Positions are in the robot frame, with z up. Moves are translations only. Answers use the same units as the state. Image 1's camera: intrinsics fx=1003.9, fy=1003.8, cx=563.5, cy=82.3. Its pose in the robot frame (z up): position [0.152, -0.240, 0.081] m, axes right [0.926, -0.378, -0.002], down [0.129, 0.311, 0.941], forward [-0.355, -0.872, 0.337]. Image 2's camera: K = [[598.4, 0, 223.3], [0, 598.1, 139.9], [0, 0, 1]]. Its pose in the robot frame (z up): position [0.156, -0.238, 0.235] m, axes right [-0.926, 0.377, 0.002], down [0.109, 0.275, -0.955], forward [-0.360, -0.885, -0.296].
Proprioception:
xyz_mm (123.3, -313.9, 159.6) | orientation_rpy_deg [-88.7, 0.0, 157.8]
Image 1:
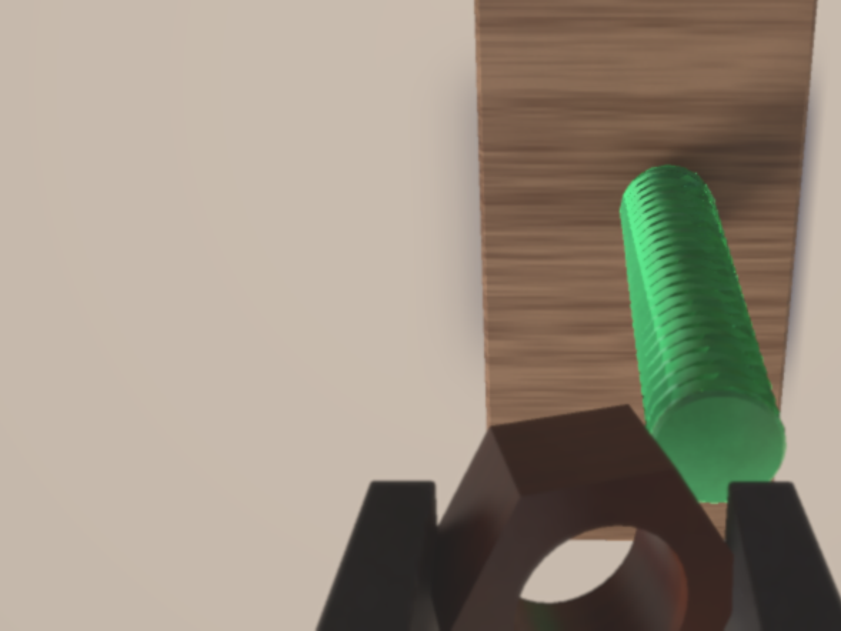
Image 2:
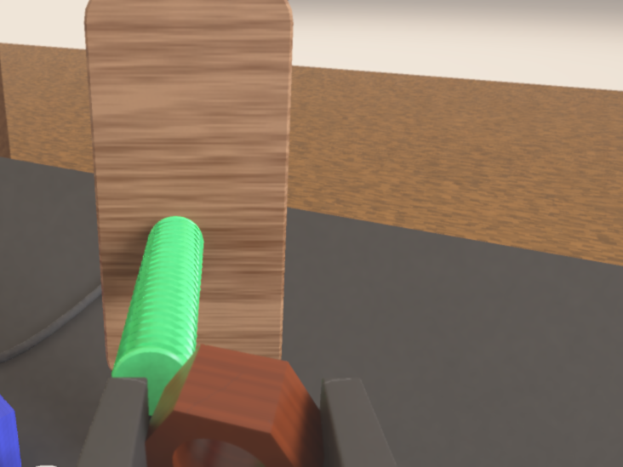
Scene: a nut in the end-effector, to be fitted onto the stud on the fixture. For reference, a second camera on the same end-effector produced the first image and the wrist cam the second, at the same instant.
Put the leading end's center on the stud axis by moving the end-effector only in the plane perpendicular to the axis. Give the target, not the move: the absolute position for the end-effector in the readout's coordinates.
(139.4, -320.5, 156.7)
